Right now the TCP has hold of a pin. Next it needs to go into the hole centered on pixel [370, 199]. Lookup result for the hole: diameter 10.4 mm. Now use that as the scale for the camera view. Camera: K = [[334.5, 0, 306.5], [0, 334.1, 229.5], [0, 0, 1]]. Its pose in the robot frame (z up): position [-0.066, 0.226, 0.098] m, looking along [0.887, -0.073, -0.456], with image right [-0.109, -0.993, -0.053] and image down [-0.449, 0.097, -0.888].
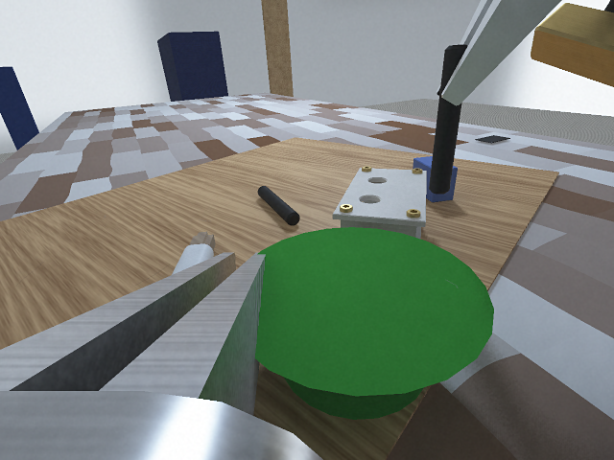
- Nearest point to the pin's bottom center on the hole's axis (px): (370, 191)
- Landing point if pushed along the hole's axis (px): (437, 200)
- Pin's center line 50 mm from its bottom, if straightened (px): (453, 81)

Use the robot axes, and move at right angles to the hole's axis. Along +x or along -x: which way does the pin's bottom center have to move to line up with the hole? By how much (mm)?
+x, 9.3 mm
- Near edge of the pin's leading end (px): (439, 194)

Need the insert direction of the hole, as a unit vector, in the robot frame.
[0.00, 0.00, -1.00]
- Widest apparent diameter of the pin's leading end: 14 px
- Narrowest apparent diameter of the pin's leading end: 4 px
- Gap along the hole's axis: 4.3 mm
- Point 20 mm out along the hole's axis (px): (371, 161)
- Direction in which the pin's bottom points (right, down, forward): [0.04, 0.91, 0.42]
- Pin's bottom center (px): (438, 192)
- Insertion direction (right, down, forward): [0.05, 0.89, 0.46]
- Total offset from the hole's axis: 33.1 mm
